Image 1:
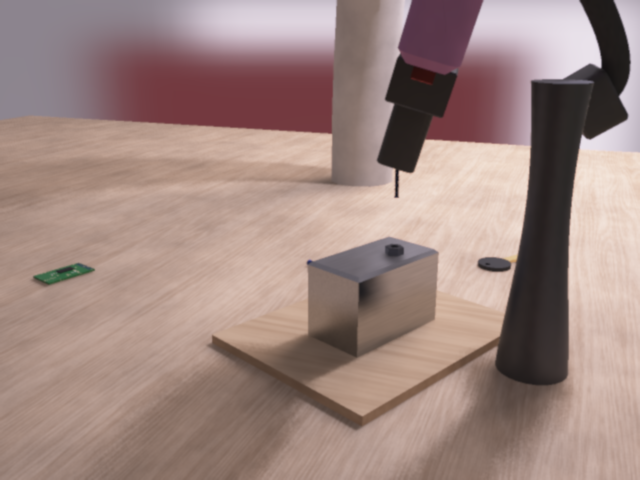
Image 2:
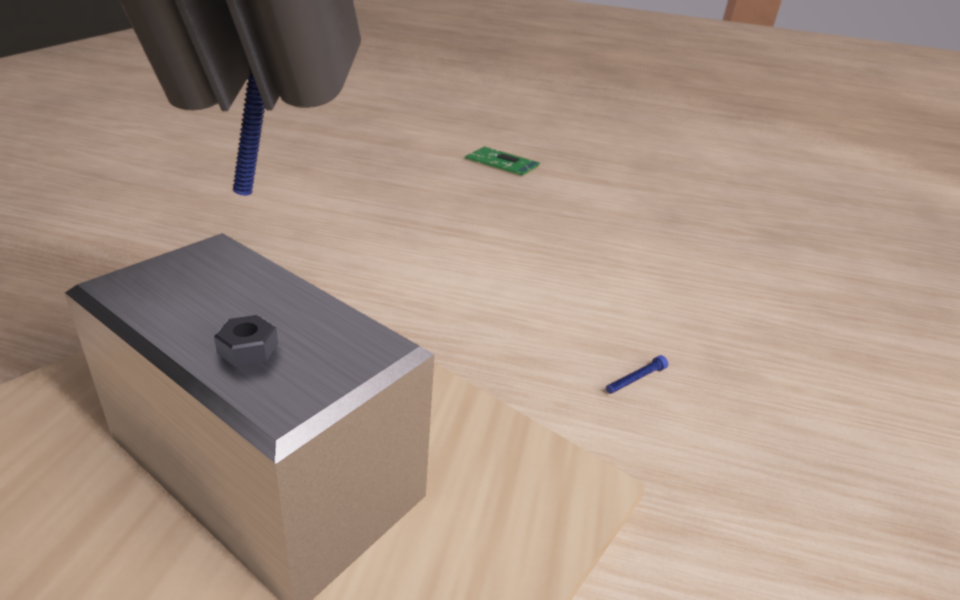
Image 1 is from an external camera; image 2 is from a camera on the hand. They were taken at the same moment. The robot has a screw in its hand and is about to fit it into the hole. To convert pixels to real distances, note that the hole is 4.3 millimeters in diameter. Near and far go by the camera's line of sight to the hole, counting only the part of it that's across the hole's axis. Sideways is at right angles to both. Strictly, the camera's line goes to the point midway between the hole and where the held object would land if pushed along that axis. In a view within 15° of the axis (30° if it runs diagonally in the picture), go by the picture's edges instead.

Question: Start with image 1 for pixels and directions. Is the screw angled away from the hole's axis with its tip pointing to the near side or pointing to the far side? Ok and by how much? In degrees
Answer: 13.6° to the near side
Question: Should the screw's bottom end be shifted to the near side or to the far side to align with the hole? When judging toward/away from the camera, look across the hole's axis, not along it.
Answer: Near side
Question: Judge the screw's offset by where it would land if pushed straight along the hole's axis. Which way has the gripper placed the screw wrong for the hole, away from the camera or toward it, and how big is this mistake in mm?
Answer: Away from the camera, 2.6 mm.
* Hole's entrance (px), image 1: [394, 246]
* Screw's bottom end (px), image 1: [396, 197]
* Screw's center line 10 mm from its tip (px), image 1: [396, 179]
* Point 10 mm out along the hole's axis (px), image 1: [395, 228]
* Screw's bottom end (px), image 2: [242, 191]
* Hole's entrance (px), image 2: [245, 329]
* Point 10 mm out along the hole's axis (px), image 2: [238, 281]
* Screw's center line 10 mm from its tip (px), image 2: [251, 129]
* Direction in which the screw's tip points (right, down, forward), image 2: [-0.32, 0.80, 0.50]
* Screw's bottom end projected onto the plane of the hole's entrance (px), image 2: [260, 330]
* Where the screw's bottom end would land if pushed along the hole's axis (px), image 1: [394, 244]
